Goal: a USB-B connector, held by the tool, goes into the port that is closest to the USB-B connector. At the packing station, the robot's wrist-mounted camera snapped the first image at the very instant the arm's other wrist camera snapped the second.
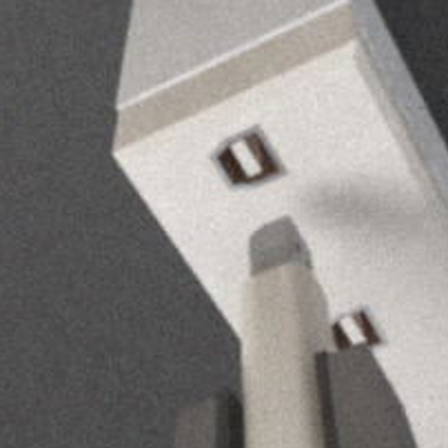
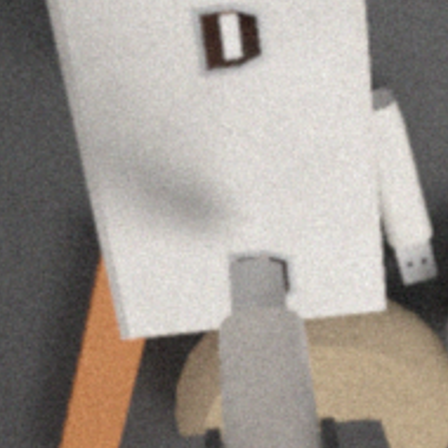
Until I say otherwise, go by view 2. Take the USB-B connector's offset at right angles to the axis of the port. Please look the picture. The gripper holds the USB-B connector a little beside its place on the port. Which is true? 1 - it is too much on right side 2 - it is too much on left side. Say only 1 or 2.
2
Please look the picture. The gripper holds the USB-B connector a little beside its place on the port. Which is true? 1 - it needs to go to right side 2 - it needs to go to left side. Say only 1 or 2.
1
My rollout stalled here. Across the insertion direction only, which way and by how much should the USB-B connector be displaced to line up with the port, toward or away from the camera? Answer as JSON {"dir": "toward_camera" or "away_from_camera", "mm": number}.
{"dir": "away_from_camera", "mm": 8.2}
